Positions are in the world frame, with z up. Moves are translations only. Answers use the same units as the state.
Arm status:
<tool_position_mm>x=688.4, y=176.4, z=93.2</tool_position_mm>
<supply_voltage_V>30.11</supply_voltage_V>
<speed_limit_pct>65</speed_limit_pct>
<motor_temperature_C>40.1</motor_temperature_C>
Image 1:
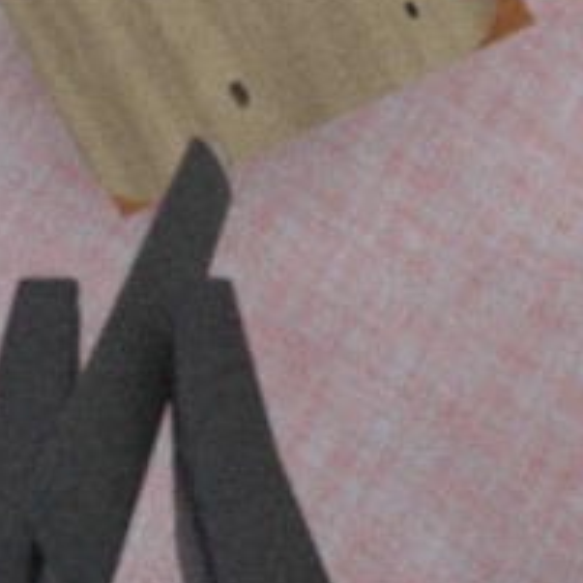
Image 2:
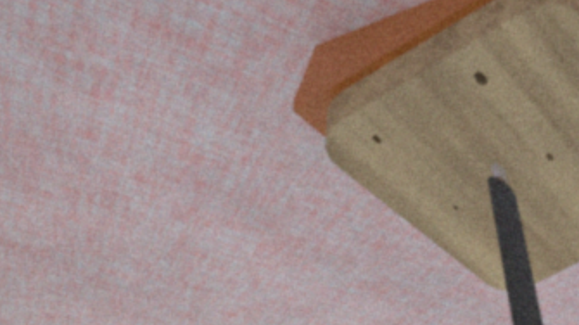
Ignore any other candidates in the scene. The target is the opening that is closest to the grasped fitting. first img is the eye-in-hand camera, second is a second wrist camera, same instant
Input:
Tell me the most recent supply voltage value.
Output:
30.11 V
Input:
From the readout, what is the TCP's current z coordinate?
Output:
93.2 mm
